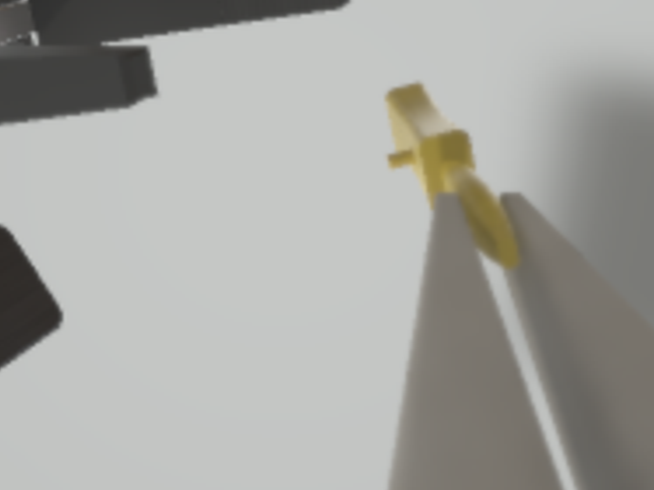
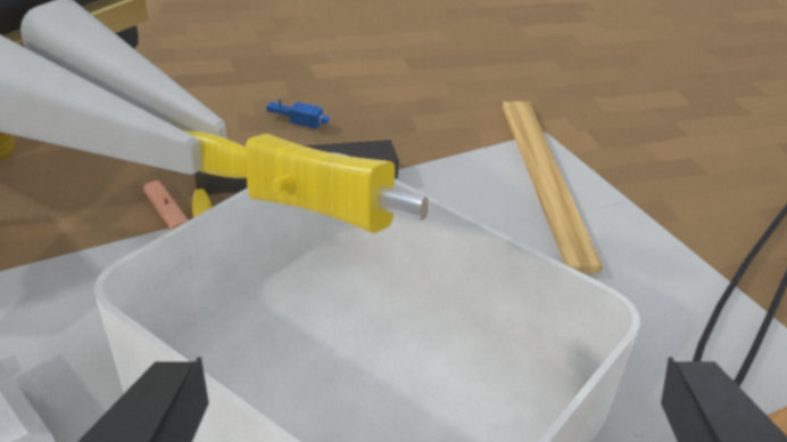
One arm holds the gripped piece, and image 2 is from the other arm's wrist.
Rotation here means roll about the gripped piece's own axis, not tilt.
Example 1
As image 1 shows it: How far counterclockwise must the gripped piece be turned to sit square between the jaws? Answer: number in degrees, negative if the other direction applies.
-14
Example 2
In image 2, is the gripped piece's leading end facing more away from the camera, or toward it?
Toward
